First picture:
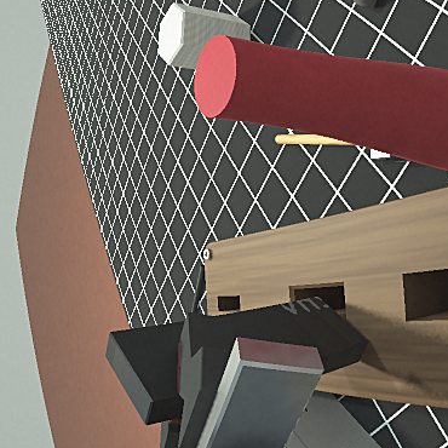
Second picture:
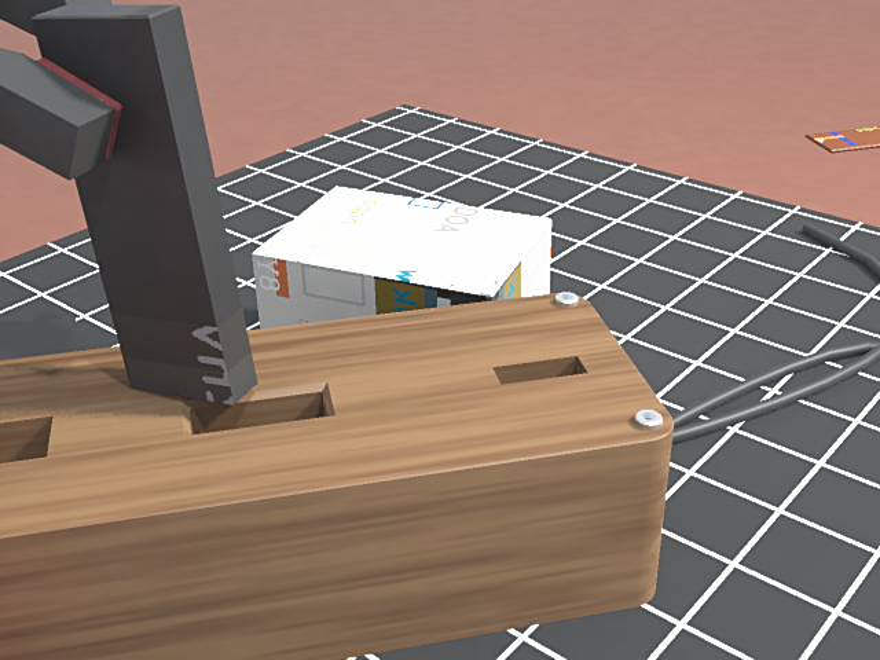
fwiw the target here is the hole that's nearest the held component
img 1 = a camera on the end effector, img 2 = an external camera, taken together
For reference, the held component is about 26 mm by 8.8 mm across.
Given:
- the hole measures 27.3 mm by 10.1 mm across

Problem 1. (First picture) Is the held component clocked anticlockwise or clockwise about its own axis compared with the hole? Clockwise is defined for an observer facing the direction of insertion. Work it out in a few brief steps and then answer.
Across its tip, its midline runs from (315, 307) to (363, 350)
Matched to the hole, that would run from (312, 328) to (367, 327)
So it's rolled about 36° clockwise
=> Clockwise
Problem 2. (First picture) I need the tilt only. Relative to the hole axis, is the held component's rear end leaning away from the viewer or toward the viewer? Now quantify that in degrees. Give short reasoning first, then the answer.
If it were straight, the held component would be seen about 47° from end-on
It's seen about 44° from end-on
Its rear end leans 47 - 44 = 3° toward the viewer, so its tip points away from the viewer
=> Toward, 3°
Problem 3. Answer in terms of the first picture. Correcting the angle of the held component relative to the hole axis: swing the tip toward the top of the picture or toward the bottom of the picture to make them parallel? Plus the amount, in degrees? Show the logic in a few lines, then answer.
Tip at (338, 328)
50 mm back along its center line: (215, 359)
If it were straight, that would be at (208, 348)
The difference has a component of 10.8 px toward the bottom of the picture
At about 3.53 px/mm, that's 10.8 / 3.53 = 3.1 mm
Its rear end leans asin(3.1 / 50) = 4° that way, so its tip points toward the top of the picture
=> Down, 4°
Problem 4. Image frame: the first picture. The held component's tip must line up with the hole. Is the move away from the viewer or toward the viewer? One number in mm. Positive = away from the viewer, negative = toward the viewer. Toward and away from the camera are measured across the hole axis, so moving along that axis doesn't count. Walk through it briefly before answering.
The first picture: tip at (338, 328), hole at (315, 301)
The second picture: tip at (194, 387), hole at (257, 408)
Let g be the gap along the axis, d the offset away from the first picture's camera, and s the offset downward in the first picture
s ≈ 10.2 mm
In the first picture it looks -6.7 mm out along the axis: 0.76 g + 0.65 d - 0.02 s = -6.7
In the second picture it looks -12.4 mm across the axis (right is positive): 0.99 d - 0.11 s = -12.4
Solving: g = 1.2 mm, d = -11.4 mm
=> 11.4
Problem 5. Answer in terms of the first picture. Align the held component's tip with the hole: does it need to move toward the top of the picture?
Yes
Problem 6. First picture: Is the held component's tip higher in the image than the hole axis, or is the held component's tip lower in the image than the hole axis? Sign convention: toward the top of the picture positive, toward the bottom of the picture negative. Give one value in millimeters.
-10.2
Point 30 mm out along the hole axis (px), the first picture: (245, 310)
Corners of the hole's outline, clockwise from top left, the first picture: (291, 289), (341, 285), (343, 315), (293, 316)
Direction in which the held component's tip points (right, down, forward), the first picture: [0.85, 0.01, 0.53]
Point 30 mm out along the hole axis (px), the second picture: (242, 276)
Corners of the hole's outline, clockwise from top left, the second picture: (189, 403), (321, 386), (327, 412), (190, 431)
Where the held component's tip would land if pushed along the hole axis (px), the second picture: (195, 392)
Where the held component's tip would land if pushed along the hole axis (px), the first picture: (341, 327)
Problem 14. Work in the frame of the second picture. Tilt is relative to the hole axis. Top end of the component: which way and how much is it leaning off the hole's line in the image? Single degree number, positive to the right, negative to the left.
-4°
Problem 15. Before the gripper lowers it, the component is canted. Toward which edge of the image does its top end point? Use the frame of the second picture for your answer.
Left
